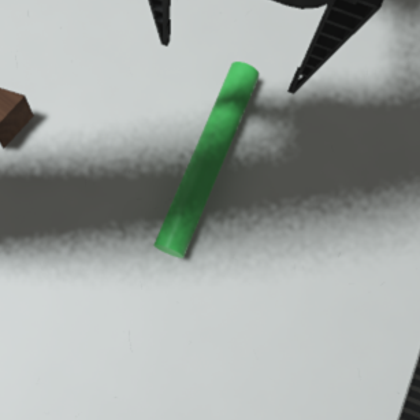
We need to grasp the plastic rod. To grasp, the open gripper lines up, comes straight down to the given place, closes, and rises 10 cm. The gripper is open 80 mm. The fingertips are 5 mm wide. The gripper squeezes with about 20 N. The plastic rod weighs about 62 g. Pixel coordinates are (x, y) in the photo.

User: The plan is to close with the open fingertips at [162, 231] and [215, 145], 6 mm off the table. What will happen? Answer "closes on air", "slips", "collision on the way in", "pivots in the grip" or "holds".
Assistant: collision on the way in
